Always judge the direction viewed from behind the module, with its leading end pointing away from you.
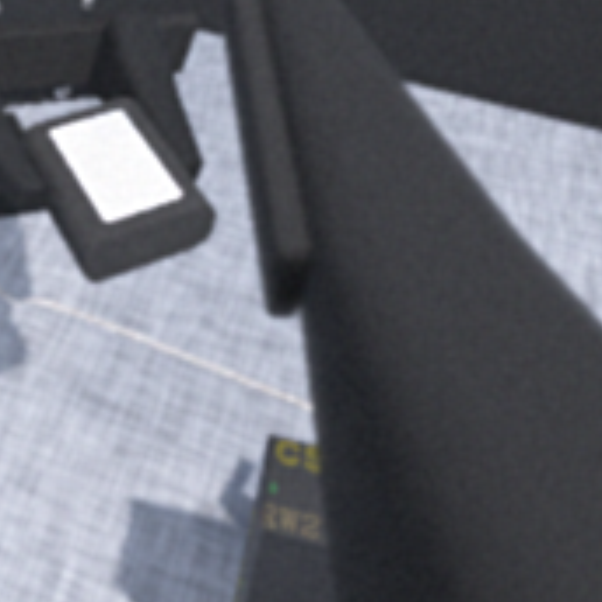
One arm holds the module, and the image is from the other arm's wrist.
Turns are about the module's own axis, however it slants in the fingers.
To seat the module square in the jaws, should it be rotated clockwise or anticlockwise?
anticlockwise
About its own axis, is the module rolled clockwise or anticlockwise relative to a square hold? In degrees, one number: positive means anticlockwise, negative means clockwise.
-13
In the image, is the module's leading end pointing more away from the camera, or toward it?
toward
